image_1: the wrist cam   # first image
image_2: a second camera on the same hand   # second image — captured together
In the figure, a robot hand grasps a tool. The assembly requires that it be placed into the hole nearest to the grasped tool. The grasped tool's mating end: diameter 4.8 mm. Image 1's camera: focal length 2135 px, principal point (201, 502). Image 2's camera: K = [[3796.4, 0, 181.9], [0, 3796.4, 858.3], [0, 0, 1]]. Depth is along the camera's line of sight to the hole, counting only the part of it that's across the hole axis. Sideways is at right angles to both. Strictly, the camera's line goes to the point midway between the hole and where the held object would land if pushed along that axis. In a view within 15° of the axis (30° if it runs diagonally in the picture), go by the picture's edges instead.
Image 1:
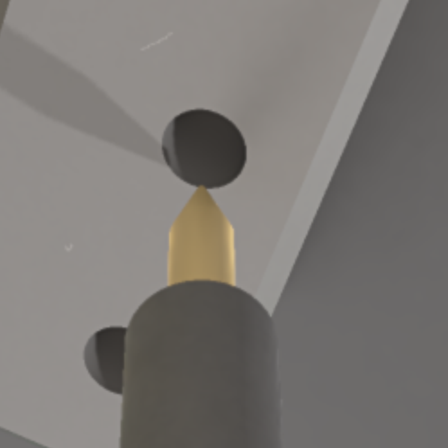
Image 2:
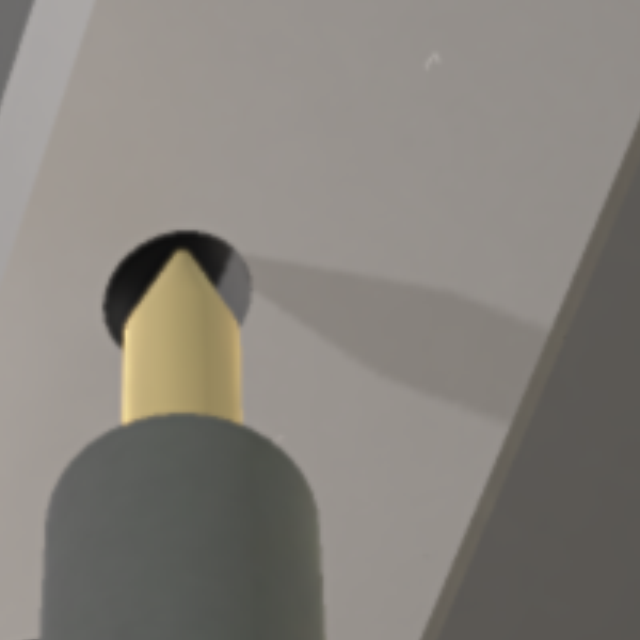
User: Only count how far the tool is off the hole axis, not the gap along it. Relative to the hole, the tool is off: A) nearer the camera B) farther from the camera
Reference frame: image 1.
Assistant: B
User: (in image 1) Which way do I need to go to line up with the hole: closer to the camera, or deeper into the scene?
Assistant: Closer to the camera.
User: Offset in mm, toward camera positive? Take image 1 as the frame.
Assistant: -2 mm
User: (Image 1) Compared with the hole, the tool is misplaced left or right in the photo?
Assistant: Right
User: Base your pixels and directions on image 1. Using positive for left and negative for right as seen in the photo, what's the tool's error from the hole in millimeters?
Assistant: -1 mm
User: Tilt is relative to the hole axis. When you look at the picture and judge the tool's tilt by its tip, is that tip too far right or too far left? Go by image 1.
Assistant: The tip is too far left.
